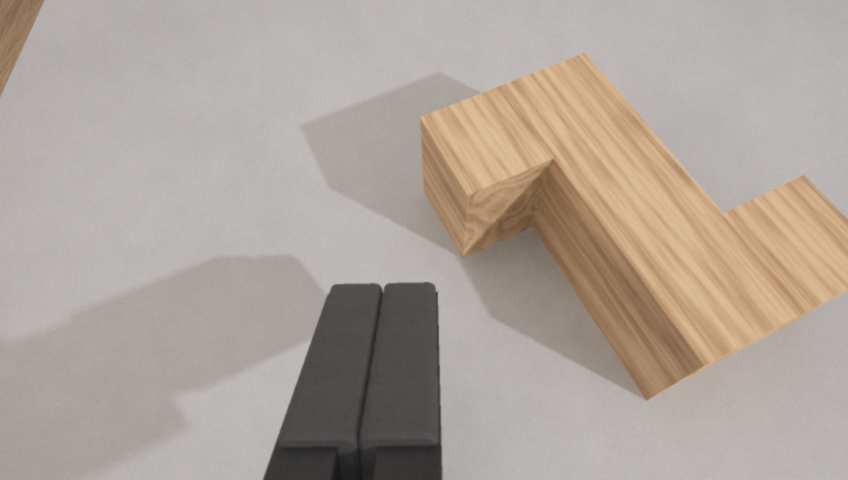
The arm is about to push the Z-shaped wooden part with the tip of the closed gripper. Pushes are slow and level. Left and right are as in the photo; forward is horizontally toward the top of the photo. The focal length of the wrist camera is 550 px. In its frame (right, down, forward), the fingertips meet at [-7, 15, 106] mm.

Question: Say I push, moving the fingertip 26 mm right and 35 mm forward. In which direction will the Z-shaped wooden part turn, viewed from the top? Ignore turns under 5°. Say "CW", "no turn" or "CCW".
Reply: CW

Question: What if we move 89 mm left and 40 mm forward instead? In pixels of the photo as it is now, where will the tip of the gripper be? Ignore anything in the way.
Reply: [6, 153]
